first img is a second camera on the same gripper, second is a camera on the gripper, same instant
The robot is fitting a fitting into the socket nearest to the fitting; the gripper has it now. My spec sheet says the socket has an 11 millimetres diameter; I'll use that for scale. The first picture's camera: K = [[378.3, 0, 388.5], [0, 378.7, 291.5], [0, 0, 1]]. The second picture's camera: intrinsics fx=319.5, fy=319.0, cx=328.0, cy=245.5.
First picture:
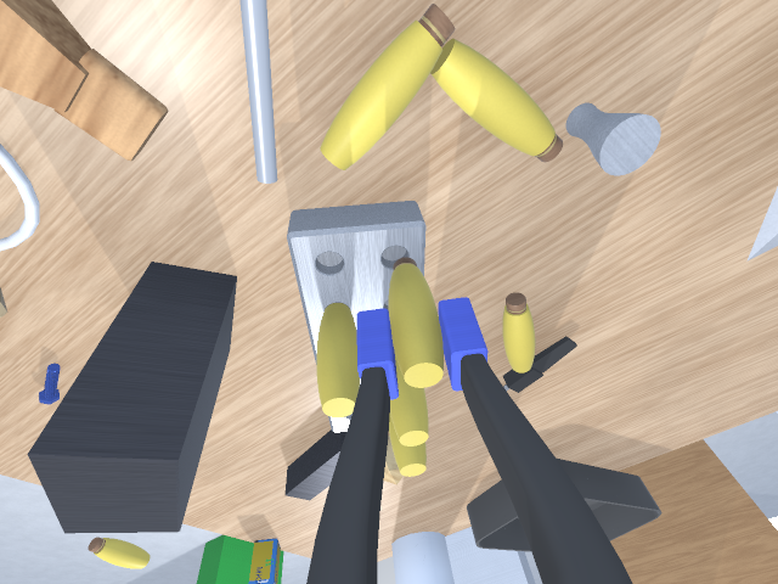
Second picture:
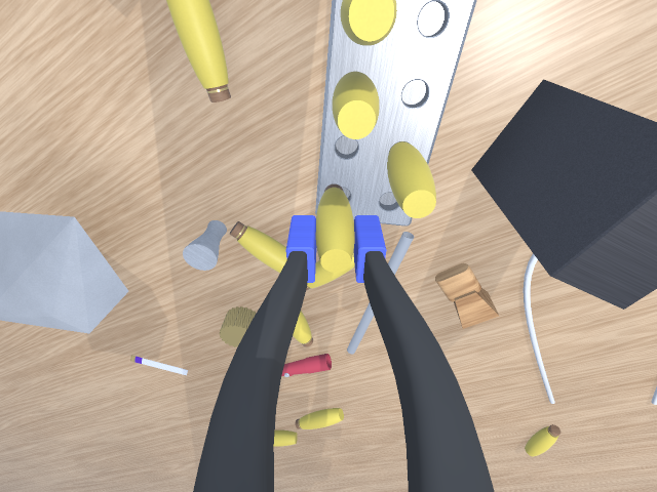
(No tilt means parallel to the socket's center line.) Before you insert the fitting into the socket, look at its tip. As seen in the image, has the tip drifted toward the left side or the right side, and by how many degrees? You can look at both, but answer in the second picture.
The left side, 3 degrees
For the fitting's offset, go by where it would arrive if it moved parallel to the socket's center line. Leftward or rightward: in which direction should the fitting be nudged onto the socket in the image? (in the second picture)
Rightward
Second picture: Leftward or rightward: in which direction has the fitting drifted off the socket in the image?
Leftward
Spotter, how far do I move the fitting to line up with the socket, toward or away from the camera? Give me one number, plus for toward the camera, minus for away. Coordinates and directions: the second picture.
-3.4 mm
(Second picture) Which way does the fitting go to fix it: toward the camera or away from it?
Away from the camera, 3.4 mm.
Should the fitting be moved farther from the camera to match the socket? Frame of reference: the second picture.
Yes
